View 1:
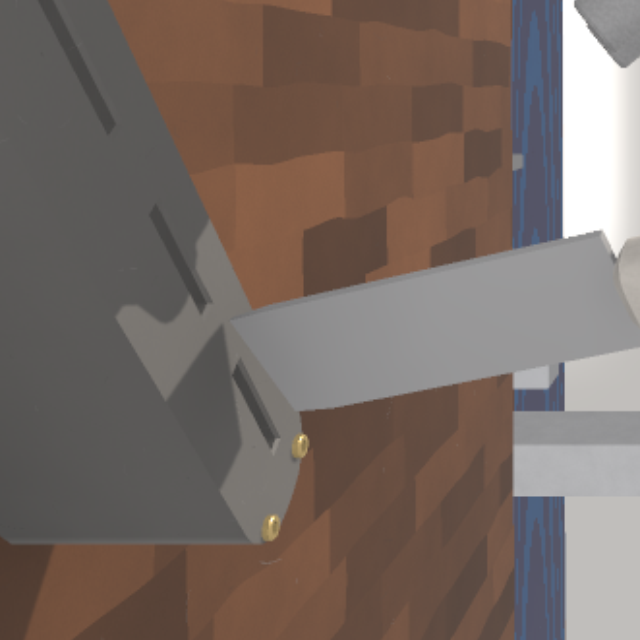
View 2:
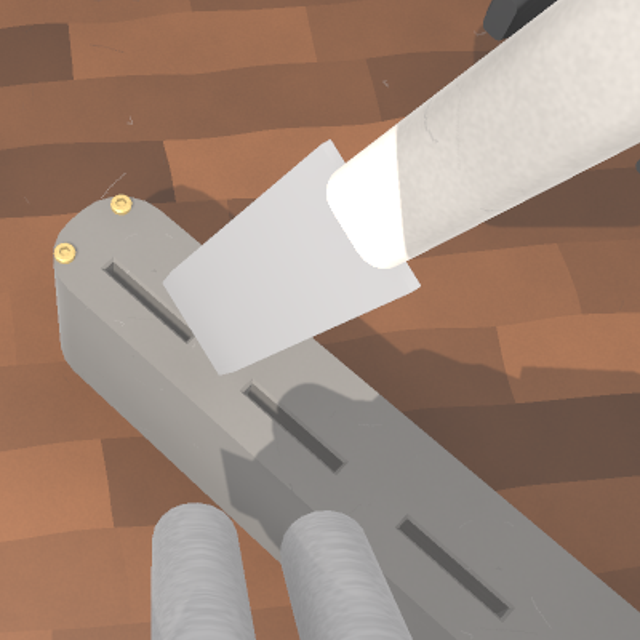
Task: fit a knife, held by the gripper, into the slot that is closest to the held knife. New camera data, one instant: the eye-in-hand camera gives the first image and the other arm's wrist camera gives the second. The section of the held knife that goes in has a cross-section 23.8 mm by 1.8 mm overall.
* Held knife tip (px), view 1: (264, 365)
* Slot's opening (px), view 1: (257, 407)
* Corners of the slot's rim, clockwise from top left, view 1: (239, 361), (278, 438), (274, 451), (234, 374)
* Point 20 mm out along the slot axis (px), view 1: (363, 407)
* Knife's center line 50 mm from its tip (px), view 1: (510, 313)
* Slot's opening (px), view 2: (149, 299)
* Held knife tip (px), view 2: (192, 328)
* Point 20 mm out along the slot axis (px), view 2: (154, 253)
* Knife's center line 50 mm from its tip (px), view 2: (299, 260)
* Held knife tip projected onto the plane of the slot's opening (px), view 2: (190, 337)
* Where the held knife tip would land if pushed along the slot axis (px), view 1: (237, 365)
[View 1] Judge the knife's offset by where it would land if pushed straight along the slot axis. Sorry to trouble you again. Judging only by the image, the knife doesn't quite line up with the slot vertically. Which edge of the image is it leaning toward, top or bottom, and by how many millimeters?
Top, 7.6 mm
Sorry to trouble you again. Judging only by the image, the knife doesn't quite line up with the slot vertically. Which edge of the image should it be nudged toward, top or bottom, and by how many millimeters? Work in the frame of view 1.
Bottom, 7.6 mm
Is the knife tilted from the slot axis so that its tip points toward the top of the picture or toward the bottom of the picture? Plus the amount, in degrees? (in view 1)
Down, 10 degrees
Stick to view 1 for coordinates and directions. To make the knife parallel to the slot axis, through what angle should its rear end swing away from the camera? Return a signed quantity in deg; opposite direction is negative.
17
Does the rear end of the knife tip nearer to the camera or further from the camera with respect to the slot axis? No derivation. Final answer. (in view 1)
Nearer
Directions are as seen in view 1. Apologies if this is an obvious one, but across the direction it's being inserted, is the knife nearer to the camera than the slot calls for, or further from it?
nearer
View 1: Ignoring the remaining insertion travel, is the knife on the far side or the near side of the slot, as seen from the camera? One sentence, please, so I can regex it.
It is on the near side.
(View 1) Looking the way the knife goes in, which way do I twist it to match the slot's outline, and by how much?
Counterclockwise, 11°
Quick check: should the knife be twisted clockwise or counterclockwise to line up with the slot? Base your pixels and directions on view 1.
counterclockwise
